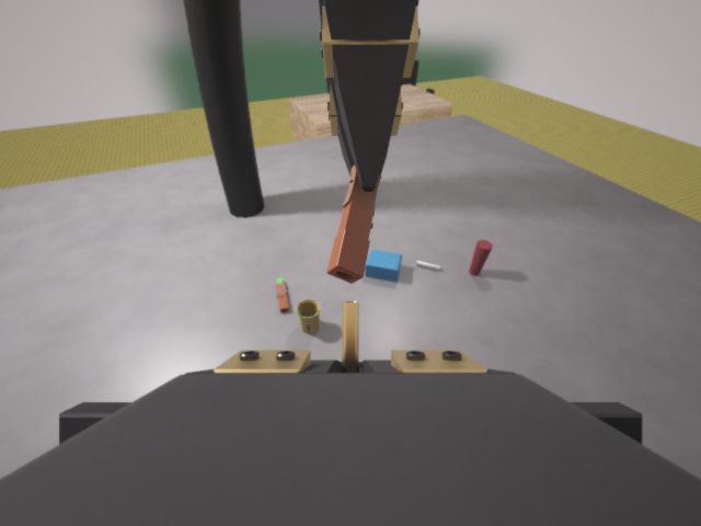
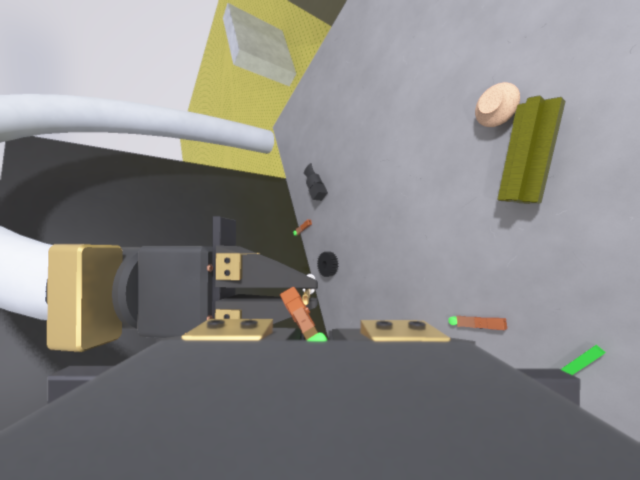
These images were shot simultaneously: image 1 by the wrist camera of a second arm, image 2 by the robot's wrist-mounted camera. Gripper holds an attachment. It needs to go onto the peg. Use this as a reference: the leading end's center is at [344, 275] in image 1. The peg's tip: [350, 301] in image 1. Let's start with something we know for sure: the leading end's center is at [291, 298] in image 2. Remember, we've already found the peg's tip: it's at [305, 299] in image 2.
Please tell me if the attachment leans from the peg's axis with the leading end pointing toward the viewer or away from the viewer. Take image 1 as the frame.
toward
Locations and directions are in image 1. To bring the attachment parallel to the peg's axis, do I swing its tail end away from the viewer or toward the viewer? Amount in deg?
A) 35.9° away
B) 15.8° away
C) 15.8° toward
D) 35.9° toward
C
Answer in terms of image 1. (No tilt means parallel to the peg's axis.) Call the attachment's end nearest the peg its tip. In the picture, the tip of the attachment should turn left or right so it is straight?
right
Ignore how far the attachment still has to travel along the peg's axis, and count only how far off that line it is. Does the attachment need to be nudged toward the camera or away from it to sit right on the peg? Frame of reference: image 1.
Away from it
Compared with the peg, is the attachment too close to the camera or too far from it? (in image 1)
Too close
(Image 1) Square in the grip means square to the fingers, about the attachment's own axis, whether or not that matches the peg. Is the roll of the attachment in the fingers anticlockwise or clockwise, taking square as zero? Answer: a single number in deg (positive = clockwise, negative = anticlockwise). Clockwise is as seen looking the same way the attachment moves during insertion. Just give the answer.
-27.5
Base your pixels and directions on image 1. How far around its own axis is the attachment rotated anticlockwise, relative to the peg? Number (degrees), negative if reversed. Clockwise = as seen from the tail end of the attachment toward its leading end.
+29.0
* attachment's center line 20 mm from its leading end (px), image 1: [354, 231]
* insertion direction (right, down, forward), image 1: [0.00, 0.99, -0.17]
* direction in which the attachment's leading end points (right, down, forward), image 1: [-0.18, 0.89, -0.43]
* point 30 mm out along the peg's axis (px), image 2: [303, 310]
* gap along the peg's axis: 8.9 mm
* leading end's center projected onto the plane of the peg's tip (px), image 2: [292, 296]
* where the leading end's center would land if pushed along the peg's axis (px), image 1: [344, 299]
